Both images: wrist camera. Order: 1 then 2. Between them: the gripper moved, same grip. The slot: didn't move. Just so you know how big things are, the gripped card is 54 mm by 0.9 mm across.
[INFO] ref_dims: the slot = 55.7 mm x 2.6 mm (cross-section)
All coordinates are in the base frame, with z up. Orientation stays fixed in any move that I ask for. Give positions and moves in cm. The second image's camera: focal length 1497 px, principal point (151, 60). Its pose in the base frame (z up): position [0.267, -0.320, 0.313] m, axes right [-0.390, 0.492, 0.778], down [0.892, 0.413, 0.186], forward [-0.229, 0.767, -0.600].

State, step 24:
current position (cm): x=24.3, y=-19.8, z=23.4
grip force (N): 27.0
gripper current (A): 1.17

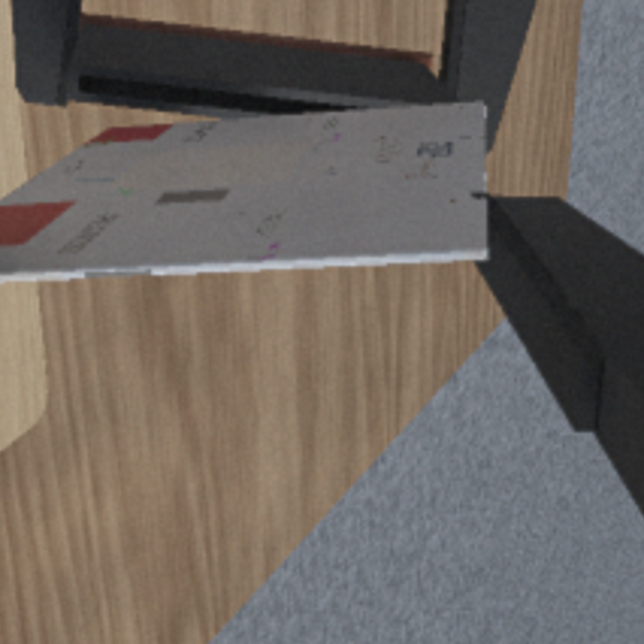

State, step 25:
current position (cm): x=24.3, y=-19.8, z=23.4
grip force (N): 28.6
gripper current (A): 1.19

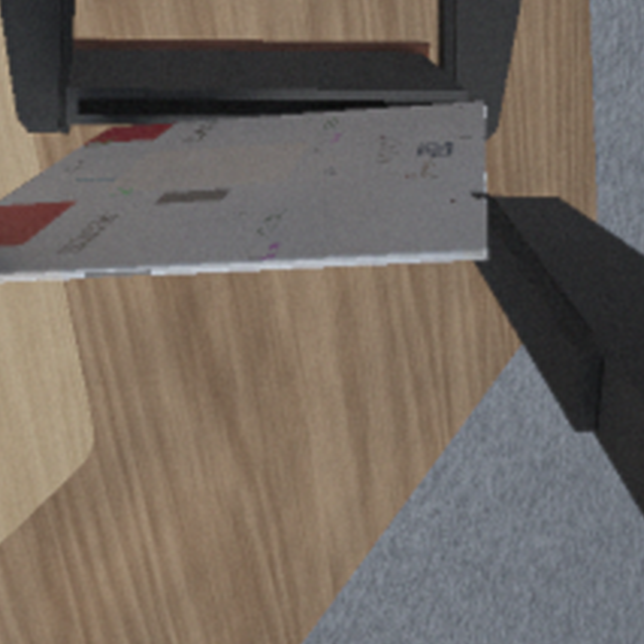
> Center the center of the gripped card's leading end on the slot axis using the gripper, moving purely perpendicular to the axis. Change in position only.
x=0.1, y=-0.2, z=-0.2
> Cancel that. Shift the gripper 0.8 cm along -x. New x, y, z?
x=23.5, y=-19.8, z=23.4
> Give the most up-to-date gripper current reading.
1.19 A
